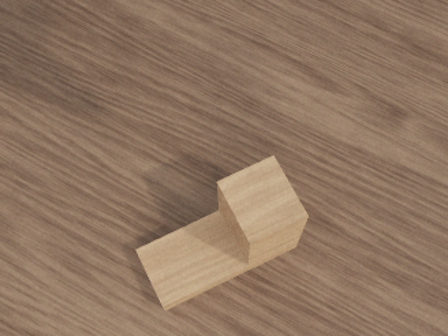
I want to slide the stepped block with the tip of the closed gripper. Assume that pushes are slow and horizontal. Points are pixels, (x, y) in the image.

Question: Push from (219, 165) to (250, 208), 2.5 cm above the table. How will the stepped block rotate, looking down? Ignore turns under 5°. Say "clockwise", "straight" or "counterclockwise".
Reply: clockwise
